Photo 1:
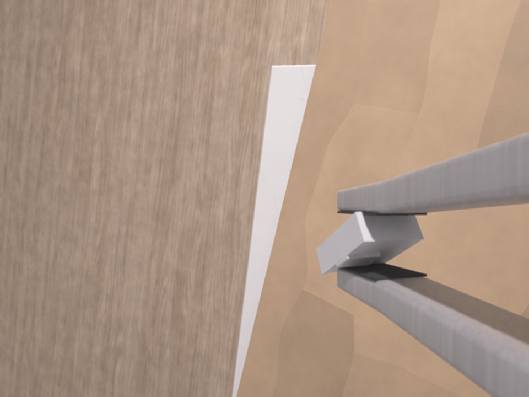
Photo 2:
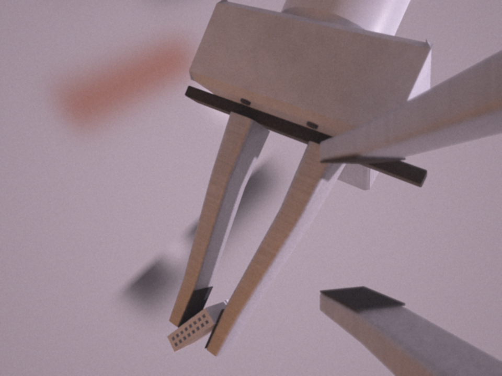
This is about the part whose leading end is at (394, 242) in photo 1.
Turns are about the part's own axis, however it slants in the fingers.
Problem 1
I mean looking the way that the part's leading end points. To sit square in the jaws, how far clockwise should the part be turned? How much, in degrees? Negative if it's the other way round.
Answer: 29

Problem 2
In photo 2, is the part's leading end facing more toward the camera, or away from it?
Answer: toward

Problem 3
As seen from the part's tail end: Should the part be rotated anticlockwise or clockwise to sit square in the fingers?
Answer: clockwise
